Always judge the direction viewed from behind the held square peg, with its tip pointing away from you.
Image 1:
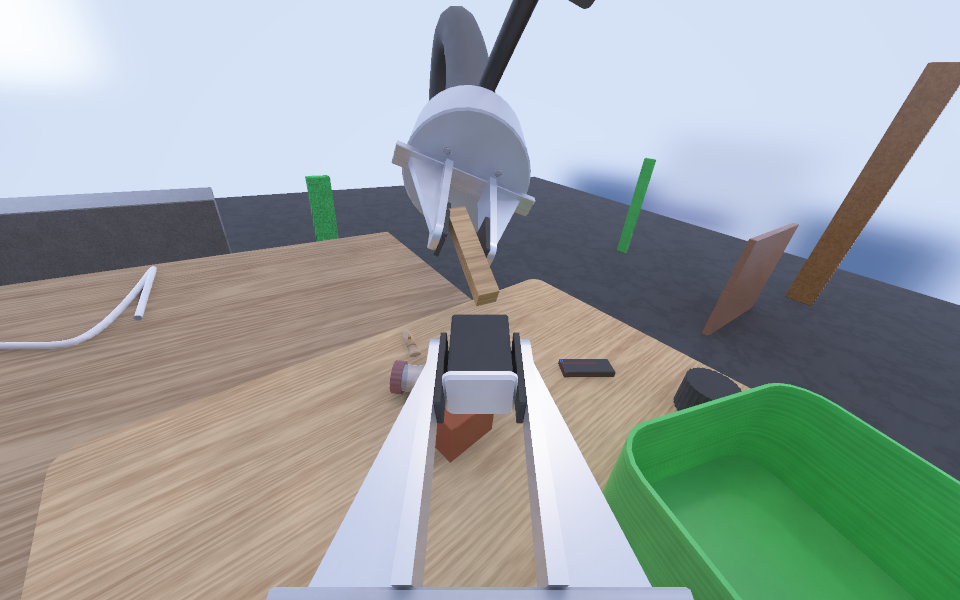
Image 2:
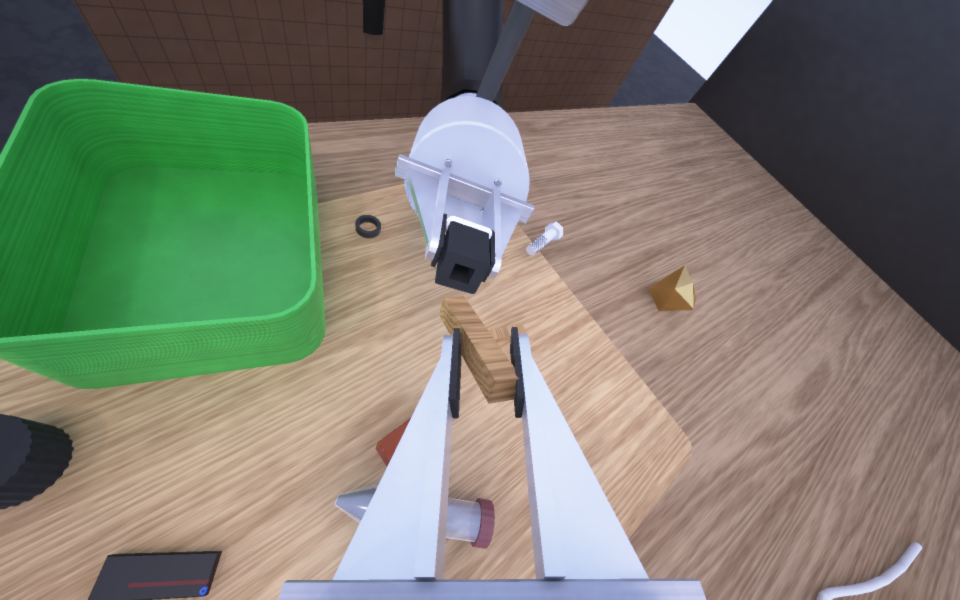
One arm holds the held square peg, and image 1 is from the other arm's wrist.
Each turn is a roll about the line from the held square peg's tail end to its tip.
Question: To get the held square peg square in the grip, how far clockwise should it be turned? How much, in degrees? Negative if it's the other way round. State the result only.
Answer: -17

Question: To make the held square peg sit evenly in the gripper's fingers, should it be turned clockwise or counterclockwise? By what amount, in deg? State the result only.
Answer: counterclockwise, 17°

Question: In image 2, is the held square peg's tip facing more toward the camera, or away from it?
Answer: away

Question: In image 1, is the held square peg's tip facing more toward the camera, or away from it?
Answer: toward
